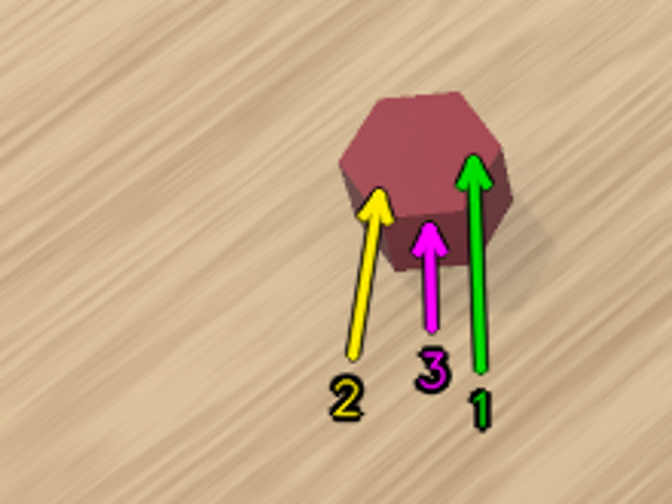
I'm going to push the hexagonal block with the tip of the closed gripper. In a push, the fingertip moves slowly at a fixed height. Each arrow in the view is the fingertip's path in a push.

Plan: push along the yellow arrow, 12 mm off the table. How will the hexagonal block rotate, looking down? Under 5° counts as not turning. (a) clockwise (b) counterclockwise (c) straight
a
